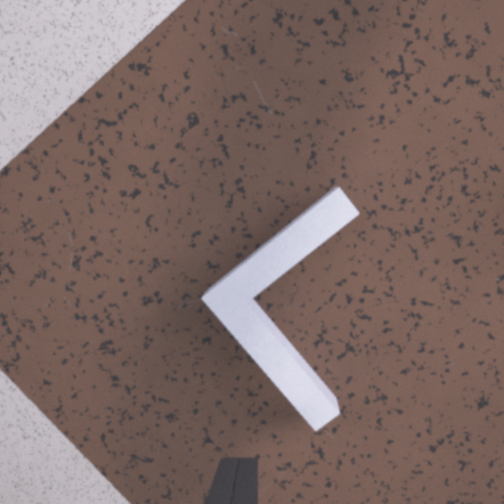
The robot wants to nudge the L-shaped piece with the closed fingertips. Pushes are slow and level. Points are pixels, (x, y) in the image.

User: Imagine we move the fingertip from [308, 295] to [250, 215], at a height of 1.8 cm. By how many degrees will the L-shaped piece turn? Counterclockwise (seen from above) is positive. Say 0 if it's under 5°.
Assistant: 16
